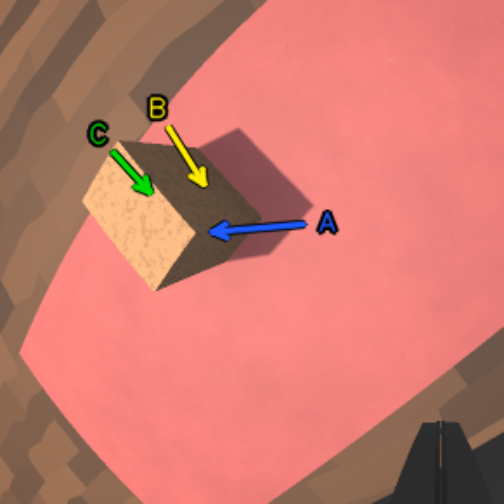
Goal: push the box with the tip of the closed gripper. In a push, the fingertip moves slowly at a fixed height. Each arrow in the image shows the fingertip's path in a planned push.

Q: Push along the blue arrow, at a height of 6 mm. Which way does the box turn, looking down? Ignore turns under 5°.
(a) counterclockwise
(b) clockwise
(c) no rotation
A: b
